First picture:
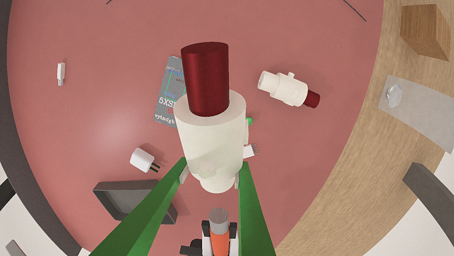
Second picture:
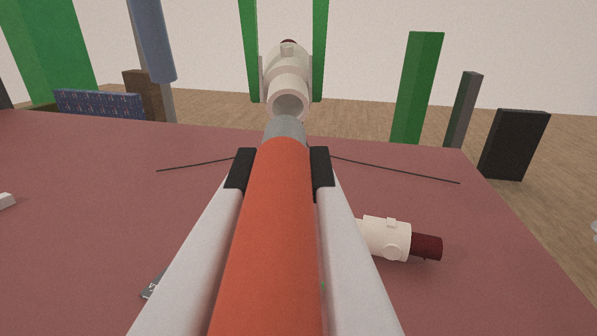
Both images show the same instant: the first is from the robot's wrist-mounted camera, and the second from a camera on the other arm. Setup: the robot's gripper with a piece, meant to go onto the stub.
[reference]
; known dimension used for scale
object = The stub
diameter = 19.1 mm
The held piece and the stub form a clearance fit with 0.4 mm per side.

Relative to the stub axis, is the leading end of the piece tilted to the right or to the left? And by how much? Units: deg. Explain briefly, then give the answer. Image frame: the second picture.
Leading end at [288, 108]
50 mm back along its center line: [288, 74]
If it were straight, that would be at [289, 86]
The difference has a component of 2.6 px to the left
At about 1.31 px/mm, that's 2.6 / 1.31 = 2.0 mm
Its rear end leans asin(2.0 / 50) = 2° that way, so its leading end points to the right
Answer: 2 degrees right
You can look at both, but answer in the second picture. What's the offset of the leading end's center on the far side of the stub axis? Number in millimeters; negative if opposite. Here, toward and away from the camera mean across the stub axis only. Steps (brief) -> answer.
The second picture: leading end at [288, 108], stub at [285, 134]
The first picture: leading end at [217, 178], stub at [218, 215]
Let g be the gap along the axis, d the offset away from the second picture's camera, and s the offset to the right in the second picture
s ≈ 0.3 mm
In the second picture it looks 15.6 mm out along the axis: 0.42 g - 0.91 d = 15.6
In the first picture it looks 28.6 mm out along the axis: 0.53 g + 0.85 d - 0.01 s = 28.6
Solving: g = 46.8 mm, d = 4.5 mm
Answer: +4.5
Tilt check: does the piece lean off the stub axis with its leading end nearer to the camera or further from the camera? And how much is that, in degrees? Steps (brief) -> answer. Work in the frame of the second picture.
Leading end at [288, 108]
50 mm back along its center line: [288, 74]
If it were straight, that would be at [289, 86]
The difference has a component of 11.8 px nearer to the camera
At about 1.33 px/mm, that's 11.8 / 1.33 = 8.9 mm
Its rear end leans asin(8.9 / 50) = 10° that way, so its leading end points further from the camera
Answer: 10 degrees further
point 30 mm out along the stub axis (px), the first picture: [217, 196]
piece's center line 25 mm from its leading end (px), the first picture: [214, 157]
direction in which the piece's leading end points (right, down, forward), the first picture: [0.02, 0.78, 0.63]
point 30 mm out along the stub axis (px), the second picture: [287, 111]
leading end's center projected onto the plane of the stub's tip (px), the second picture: [285, 142]
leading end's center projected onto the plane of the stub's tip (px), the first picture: [218, 211]
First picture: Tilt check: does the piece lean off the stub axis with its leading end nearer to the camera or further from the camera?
further
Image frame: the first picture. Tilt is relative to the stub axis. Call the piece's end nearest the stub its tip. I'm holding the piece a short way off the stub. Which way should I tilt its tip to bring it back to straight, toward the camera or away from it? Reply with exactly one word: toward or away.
toward
